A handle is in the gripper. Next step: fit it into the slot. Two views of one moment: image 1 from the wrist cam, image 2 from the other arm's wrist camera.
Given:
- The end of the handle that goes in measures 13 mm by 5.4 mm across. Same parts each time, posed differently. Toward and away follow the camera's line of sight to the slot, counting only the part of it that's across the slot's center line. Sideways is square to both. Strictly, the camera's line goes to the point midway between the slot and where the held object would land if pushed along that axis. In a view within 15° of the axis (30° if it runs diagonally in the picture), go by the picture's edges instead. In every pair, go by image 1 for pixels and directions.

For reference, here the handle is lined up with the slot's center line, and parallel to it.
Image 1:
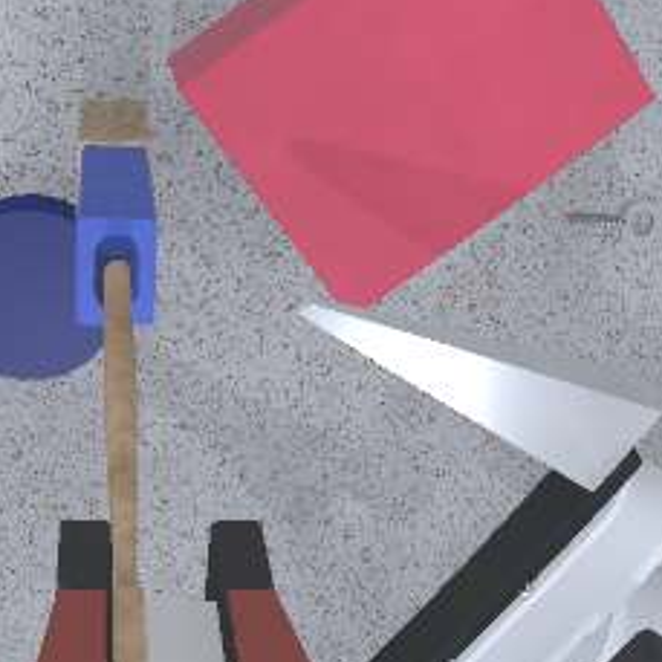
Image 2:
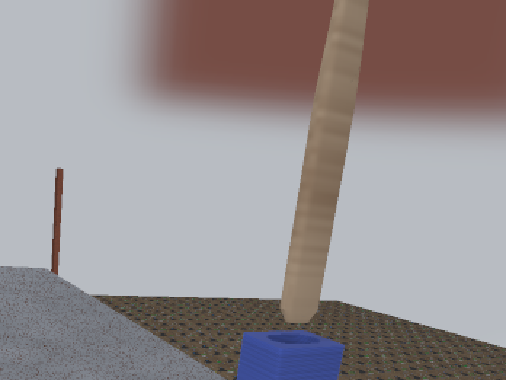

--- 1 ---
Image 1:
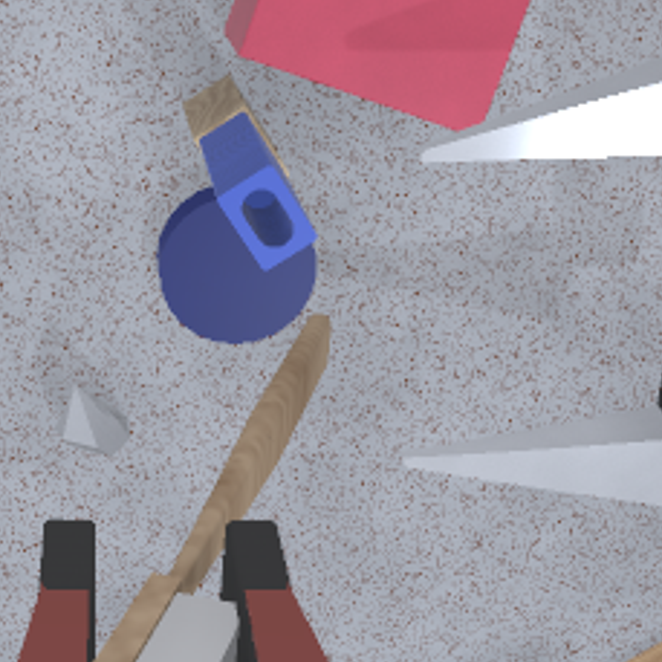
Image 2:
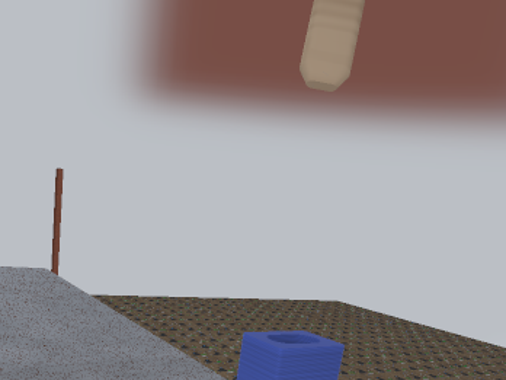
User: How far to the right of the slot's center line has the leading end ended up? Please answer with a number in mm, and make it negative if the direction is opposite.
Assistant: 0.8

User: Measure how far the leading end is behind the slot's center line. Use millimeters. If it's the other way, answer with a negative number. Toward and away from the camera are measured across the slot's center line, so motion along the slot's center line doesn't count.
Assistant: 5.4

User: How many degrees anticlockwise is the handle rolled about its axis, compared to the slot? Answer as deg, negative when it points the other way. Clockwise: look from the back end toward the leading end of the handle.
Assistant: -35

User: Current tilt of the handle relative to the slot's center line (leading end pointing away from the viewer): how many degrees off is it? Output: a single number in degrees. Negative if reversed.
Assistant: 13

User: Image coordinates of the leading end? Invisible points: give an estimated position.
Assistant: (320, 336)

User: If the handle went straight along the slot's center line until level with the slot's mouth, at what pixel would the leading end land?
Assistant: (277, 234)

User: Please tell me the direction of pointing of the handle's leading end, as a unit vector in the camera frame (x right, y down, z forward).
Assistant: [0.34, -0.20, 0.92]

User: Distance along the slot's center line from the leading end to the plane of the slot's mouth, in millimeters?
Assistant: 68.0 mm

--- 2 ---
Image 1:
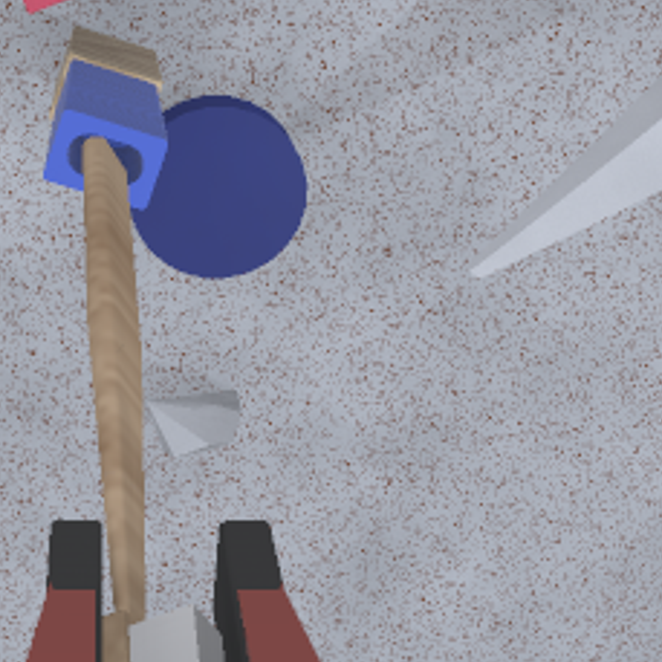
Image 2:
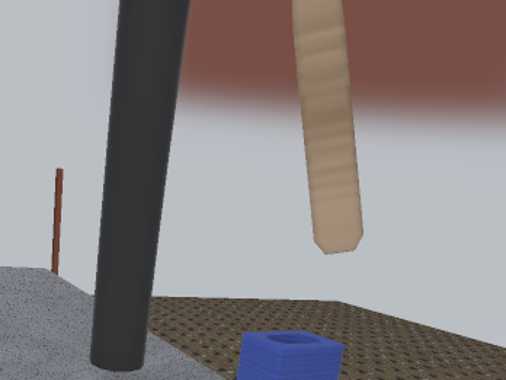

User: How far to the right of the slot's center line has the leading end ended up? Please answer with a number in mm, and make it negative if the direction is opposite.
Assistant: -0.2

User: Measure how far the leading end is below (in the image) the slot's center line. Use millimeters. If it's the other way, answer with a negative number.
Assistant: -9.2

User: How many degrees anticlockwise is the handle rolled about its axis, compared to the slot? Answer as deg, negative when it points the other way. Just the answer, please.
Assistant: -43

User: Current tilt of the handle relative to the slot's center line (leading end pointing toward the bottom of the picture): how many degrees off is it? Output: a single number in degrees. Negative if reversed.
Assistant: -16

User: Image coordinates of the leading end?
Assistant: (104, 151)

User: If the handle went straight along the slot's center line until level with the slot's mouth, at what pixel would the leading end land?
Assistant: (104, 121)

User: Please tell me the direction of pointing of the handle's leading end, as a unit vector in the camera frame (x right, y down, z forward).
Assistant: [-0.03, -0.56, 0.83]

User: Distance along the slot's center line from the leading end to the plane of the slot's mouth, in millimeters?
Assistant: 26.7 mm

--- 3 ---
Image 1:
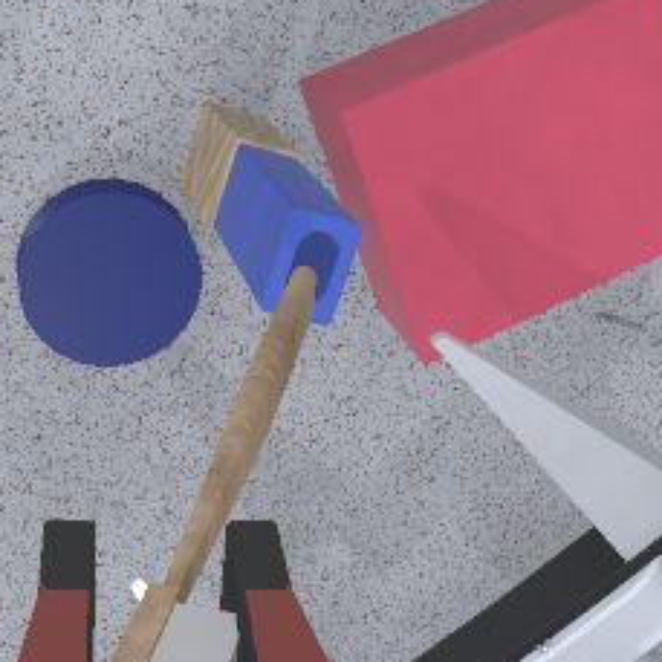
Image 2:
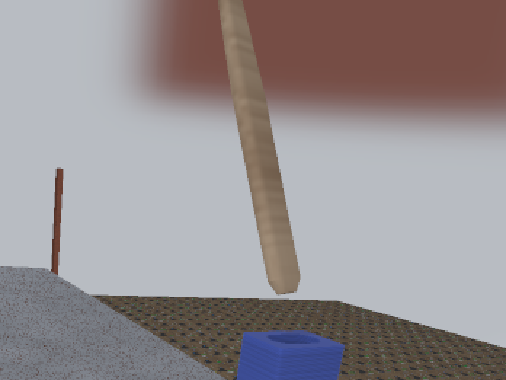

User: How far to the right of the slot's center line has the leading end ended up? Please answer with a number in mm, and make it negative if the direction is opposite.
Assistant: -4.9

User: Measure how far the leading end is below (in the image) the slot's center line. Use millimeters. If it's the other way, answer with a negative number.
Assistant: -0.2

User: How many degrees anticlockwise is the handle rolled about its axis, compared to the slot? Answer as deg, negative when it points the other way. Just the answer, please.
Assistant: 15

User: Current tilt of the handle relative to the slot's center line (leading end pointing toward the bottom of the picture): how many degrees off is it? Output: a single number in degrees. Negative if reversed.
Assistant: -2

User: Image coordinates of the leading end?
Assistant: (305, 287)

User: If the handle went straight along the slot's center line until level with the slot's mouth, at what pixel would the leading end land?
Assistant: (291, 268)

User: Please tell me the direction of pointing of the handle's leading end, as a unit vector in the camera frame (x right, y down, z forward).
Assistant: [0.31, -0.30, 0.90]

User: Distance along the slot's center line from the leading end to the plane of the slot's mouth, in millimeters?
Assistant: 12.9 mm
